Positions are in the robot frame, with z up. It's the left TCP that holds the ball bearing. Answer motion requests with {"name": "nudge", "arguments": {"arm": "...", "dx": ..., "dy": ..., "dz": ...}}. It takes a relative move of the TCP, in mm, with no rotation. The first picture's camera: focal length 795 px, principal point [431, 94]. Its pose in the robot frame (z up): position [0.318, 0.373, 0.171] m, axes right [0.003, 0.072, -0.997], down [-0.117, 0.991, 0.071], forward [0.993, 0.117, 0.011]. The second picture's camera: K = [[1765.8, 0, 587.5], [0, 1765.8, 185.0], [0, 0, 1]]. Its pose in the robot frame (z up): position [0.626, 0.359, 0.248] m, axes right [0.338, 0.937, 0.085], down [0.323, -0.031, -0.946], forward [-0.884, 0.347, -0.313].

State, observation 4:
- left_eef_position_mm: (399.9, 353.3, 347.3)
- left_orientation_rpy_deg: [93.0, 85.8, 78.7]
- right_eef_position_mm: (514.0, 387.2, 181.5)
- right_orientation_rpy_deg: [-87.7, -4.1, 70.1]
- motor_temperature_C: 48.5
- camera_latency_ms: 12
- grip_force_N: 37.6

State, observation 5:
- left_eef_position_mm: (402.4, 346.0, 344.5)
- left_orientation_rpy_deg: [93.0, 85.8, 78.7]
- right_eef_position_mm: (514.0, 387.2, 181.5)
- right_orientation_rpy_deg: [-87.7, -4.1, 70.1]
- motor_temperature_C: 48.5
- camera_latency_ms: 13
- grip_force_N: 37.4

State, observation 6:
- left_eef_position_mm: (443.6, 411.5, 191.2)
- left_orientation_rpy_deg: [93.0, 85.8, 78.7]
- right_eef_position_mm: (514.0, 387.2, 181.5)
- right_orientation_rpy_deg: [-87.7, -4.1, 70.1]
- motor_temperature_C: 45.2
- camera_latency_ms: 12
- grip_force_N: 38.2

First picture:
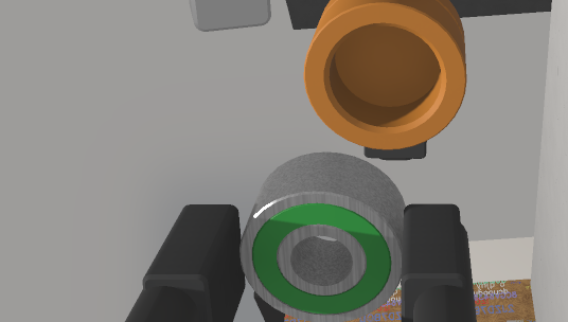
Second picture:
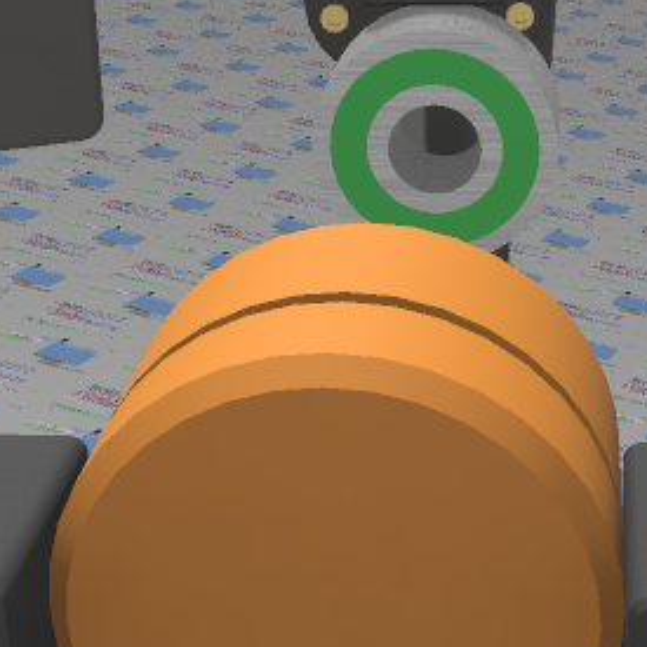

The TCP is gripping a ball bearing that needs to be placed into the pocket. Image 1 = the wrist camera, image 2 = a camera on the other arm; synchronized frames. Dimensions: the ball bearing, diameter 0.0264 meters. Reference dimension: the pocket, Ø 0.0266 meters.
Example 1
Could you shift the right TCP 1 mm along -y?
{"name": "nudge", "arguments": {"arm": "right", "dx": 0.0, "dy": -1.0, "dz": 0.0}}
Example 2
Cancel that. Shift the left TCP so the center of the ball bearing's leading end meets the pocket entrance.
{"name": "nudge", "arguments": {"arm": "left", "dx": 51.5, "dy": -18.2, "dz": -7.7}}
